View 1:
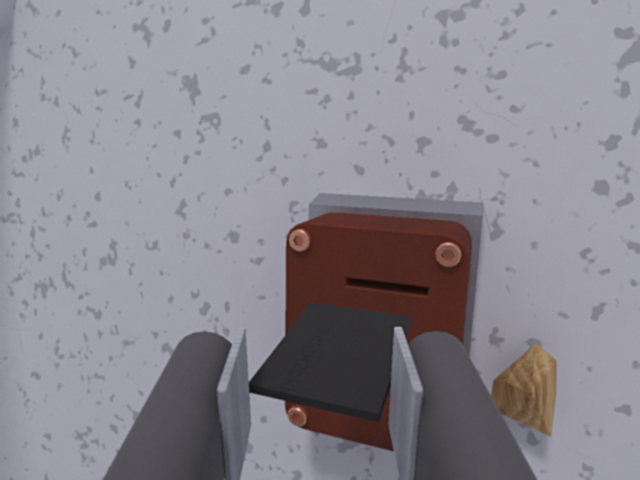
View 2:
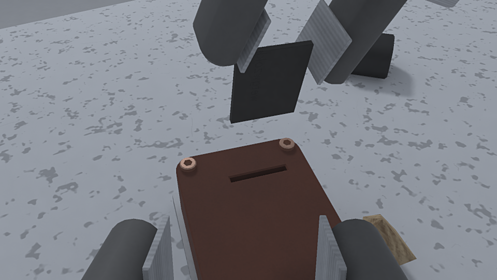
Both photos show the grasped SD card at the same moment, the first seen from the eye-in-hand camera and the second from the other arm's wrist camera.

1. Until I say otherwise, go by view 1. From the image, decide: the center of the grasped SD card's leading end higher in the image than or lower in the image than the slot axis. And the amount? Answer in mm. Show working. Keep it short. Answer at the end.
Leading end at [359, 312], slot at [385, 286]
Gap along the axis ≈ 29.3 mm
Pushed straight in, it lands at [386, 279]
Its miss has a component of 7.0 px toward the top of the picture
Scale that way ≈ 3.29 px/mm
Offset = 7.0 / 3.29 = 2.1 mm
Final answer: Higher, 2.1 mm

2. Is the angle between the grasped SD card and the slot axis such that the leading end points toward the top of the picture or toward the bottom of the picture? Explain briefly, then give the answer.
Leading end at [359, 312]
30 mm back along its center line: [313, 395]
If it were straight, that would be at [313, 369]
The difference has a component of 26.9 px toward the bottom of the picture
At about 5.33 px/mm, that's 26.9 / 5.33 = 5.0 mm
Its back end leans asin(5.0 / 30) = 10° that way, so its leading end points toward the top of the picture
Final answer: Up
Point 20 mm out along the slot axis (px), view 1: [368, 308]
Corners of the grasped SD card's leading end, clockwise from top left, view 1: [311, 301], [411, 316], [411, 324], [311, 309]
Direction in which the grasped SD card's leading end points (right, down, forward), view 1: [0.34, -0.34, 0.88]
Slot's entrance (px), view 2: [258, 173]
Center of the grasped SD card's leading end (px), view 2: [262, 116]
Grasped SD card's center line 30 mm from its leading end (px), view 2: [274, 52]
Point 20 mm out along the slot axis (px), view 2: [262, 138]
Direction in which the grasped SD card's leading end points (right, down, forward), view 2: [-0.09, 0.58, 0.81]
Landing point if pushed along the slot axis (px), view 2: [257, 169]

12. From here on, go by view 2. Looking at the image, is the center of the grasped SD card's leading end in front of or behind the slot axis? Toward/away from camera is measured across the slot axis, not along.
Behind

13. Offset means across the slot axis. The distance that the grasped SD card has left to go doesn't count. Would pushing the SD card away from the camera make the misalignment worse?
Yes
